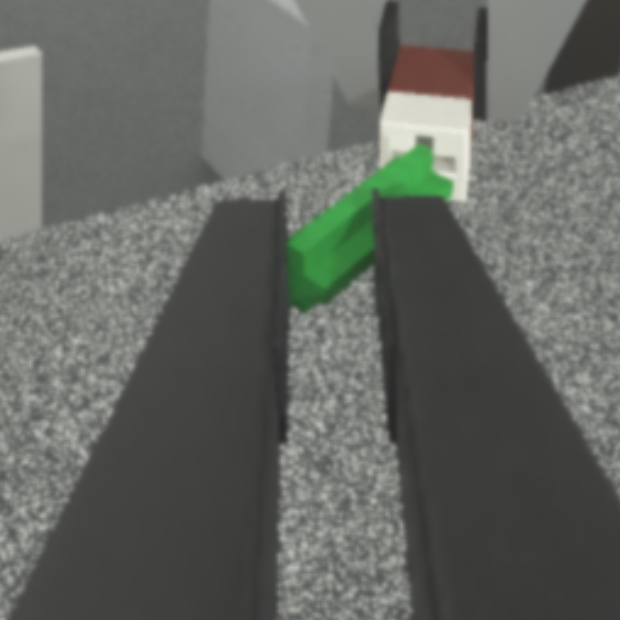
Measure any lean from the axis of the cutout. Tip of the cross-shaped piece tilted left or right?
Right
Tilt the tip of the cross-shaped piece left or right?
Left
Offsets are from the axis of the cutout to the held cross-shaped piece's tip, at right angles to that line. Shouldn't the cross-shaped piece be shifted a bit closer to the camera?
No
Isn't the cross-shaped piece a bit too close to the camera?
Yes
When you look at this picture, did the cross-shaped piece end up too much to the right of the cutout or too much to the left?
right
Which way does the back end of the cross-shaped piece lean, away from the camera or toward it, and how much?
Away from the camera, 3 degrees.
